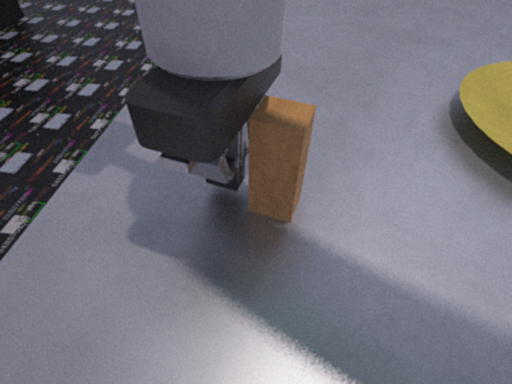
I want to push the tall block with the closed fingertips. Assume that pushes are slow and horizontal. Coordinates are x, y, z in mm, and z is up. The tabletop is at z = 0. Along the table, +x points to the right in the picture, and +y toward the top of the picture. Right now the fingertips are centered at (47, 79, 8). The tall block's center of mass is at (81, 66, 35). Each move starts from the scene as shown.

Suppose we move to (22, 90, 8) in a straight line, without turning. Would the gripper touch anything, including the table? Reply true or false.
false

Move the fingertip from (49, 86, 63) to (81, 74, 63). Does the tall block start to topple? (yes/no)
yes

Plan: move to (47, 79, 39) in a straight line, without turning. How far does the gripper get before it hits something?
All the way

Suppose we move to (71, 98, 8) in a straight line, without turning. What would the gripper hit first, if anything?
The tall block
